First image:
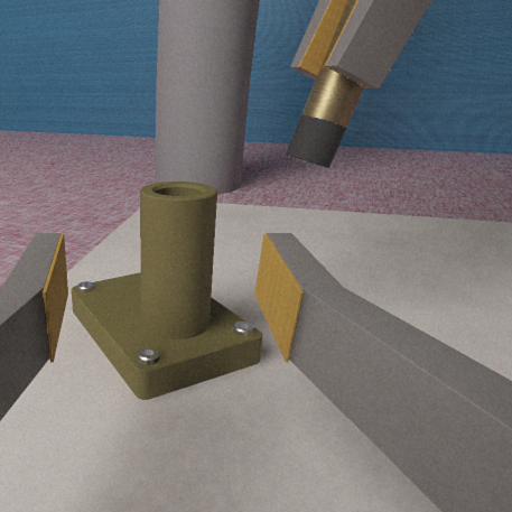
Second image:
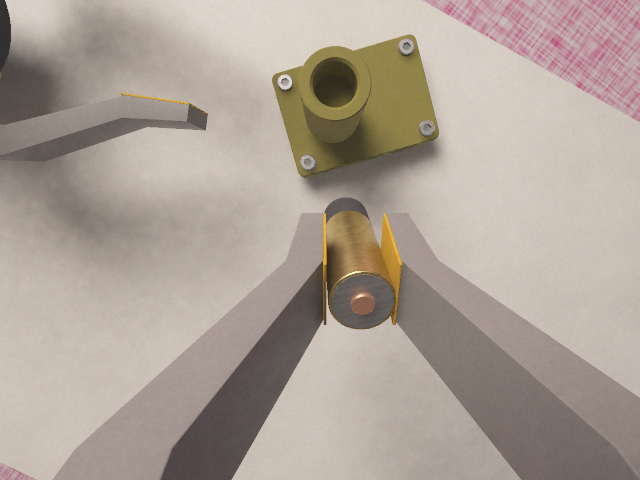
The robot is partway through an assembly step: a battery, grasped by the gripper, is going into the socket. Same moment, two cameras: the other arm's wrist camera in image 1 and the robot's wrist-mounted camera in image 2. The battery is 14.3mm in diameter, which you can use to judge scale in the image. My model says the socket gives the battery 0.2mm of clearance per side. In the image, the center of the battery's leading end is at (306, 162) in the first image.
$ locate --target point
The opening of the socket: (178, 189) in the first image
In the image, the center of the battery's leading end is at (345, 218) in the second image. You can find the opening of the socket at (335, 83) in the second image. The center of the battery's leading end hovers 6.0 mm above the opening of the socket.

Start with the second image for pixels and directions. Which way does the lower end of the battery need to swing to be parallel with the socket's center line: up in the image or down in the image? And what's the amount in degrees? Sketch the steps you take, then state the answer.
Lower end at (345, 218)
50 mm back along its center line: (362, 302)
If it were straight, that would be at (358, 226)
The difference has a component of 77.3 px down in the image
At about 4.92 px/mm, that's 77.3 / 4.92 = 15.7 mm
Its rear end leans asin(15.7 / 50) = 18° that way, so its lower end points up in the image
=> Down, 18 degrees
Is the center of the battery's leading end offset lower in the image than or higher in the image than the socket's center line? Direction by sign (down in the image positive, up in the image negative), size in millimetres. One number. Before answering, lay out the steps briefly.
Lower end at (345, 218), socket at (335, 83)
Gap along the axis ≈ 6.0 mm
Pushed straight in, it lands at (344, 217)
Its miss has a component of 133.9 px down in the image
Scale that way ≈ 3.07 px/mm
Offset = 133.9 / 3.07 = 43.6 mm
=> +43.6
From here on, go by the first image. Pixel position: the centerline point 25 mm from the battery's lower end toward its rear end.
(339, 82)
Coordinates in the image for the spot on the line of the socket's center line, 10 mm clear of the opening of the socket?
(179, 156)
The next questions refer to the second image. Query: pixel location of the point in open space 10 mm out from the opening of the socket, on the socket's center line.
(335, 73)
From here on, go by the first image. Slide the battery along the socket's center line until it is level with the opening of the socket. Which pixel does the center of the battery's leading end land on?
(304, 180)
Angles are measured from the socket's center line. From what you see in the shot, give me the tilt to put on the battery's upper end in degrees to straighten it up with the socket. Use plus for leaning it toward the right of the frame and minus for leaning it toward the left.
-16°
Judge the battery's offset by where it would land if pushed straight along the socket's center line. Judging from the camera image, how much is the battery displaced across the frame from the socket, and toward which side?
38.9 mm toward the right
